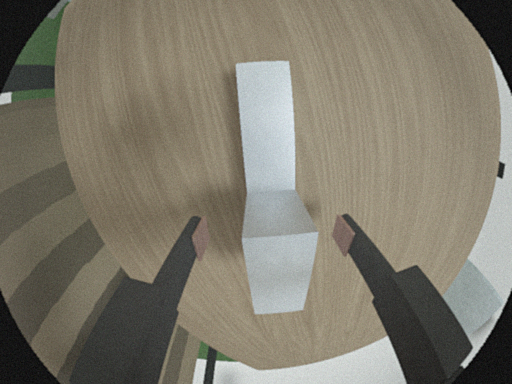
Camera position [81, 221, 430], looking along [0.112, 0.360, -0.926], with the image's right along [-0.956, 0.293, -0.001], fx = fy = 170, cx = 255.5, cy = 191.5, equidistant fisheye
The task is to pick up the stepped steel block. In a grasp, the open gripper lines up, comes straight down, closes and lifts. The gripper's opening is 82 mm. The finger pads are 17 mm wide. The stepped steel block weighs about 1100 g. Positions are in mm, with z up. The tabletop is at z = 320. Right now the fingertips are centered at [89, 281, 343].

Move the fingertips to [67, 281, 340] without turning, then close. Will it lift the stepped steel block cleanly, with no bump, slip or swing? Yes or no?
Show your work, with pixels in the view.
Open fingertips: [240, 217] and [359, 213]
Their height above the table: 20 mm
Way in: clear.
The fingers overlap it by 39 mm from their tips.
Width at the pads: 29 mm
Once gripped, the pads press on it head-on.
Weight: about 1100 g
Center of mass: [273, 220], 0 mm horizontally from the middle of where it's gripped
The pads can hold that.
Answer: Yes
